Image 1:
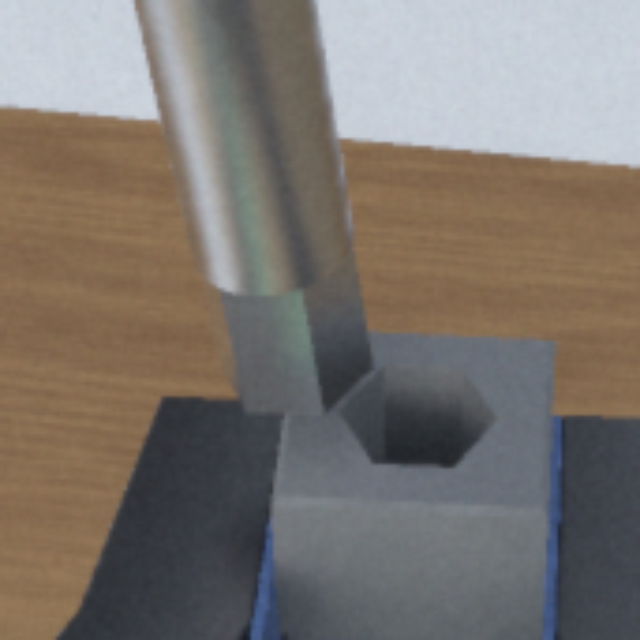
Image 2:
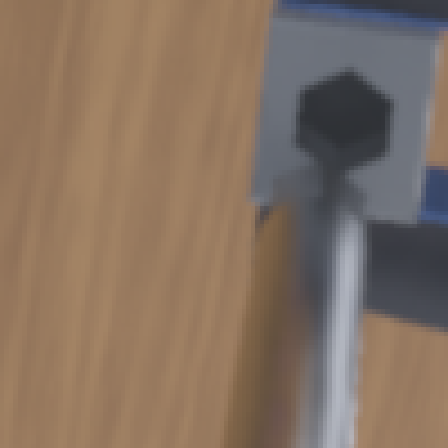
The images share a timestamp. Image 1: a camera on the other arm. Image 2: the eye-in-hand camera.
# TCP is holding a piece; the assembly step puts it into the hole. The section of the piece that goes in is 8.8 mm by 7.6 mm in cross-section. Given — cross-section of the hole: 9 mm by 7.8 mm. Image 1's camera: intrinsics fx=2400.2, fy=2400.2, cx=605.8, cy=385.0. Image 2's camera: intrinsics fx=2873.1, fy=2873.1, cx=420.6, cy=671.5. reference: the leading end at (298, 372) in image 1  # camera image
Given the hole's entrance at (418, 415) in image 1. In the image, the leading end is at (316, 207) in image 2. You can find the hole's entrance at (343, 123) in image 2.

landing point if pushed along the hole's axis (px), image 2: (317, 203)

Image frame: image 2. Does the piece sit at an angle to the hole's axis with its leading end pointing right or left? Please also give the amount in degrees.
1 degree right

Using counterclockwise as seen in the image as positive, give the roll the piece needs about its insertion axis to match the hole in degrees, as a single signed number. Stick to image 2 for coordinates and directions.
4

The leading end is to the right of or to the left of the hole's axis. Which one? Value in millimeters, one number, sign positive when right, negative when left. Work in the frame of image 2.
-2

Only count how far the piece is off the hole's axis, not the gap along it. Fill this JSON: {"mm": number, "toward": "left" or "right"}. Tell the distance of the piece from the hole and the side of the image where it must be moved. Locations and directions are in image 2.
{"mm": 2, "toward": "right"}
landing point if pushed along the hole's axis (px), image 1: (299, 392)

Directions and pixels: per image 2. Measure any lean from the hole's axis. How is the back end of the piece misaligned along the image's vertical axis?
Tilted down

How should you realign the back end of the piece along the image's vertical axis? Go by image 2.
Tilt it up
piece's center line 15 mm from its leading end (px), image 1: (258, 168)

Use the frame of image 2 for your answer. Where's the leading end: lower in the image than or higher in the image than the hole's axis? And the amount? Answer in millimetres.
7 mm lower
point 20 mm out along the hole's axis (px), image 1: (418, 142)
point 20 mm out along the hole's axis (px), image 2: (339, 178)
